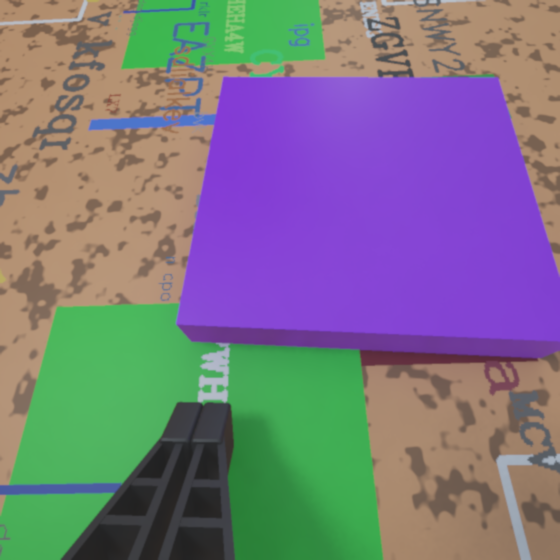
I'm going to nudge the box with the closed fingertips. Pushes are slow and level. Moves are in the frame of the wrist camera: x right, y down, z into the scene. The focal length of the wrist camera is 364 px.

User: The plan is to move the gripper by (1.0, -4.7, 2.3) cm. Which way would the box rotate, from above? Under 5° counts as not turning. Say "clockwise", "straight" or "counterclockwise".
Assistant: clockwise

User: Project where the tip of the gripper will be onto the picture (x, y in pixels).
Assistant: (243, 274)

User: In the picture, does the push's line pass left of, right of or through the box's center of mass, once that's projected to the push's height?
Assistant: Left of it

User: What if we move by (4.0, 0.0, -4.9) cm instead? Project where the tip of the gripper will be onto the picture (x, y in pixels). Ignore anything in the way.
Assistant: (376, 534)

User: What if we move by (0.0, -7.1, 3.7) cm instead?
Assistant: (224, 217)

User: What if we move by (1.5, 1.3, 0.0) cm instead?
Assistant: (254, 467)
